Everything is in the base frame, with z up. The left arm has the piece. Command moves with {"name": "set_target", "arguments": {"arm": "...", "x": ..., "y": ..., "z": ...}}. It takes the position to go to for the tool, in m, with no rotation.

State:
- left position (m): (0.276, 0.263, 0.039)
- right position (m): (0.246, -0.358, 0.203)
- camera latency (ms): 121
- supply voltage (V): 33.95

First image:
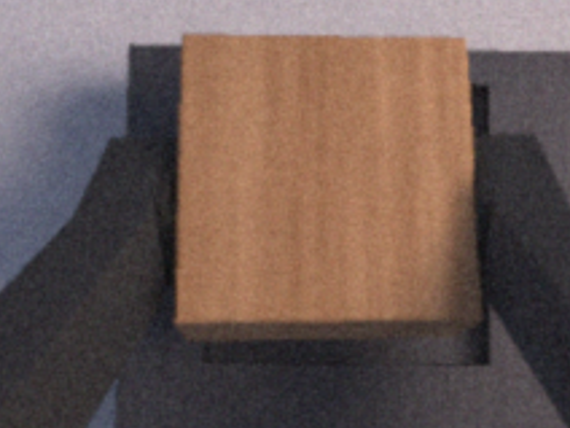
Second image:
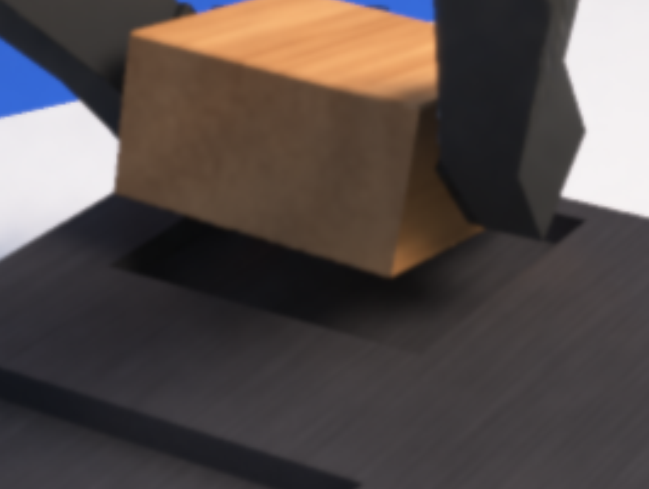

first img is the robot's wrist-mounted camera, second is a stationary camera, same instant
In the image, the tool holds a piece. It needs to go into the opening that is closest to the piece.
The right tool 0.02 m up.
{"name": "set_target", "arguments": {"arm": "right", "x": 0.246, "y": -0.358, "z": 0.223}}
